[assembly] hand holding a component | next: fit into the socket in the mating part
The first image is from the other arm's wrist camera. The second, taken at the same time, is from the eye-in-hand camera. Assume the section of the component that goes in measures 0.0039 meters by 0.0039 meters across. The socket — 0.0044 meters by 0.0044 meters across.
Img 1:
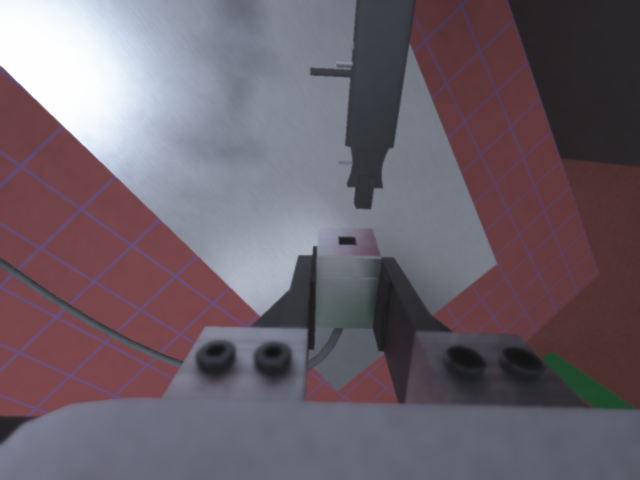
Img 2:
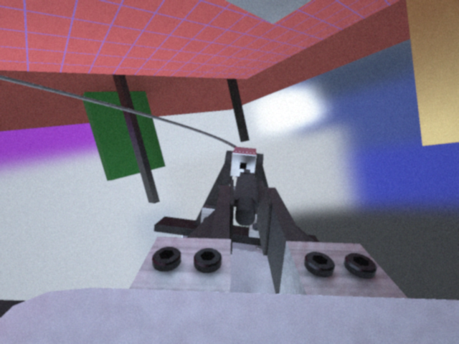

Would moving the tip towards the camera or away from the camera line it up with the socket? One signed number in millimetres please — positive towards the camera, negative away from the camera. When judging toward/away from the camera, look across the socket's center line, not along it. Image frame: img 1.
-0.5

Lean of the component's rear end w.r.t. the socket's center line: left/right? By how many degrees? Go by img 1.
right, 1°

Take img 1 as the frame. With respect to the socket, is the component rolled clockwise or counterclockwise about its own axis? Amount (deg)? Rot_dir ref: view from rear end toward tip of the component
Hard to tell from this view: probably between 20° clockwise and 11° counterclockwise. I'd look again from closer, or from another side.

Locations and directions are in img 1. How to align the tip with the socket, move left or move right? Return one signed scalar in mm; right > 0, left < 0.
-3.1

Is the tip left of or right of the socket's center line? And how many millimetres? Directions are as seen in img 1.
right, 3.1 mm

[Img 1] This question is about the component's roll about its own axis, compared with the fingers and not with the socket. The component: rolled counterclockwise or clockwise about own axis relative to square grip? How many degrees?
Hard to tell from this view: somewhere between 25° clockwise and 5° counterclockwise. A closer look or another angle would help.
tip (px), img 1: [362, 206]
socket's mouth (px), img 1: [347, 240]
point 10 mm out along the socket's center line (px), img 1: [349, 205]
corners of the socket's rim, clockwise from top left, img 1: [338, 236], [354, 237], [356, 245], [339, 244]
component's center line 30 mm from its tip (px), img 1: [378, 68]
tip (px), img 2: [247, 172]
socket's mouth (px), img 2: [243, 165]
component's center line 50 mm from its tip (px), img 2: [245, 206]
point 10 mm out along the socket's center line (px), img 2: [242, 170]
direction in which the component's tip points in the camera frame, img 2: [0.09, -0.28, 0.96]
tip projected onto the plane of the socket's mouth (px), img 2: [247, 167]
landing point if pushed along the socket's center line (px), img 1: [358, 242]
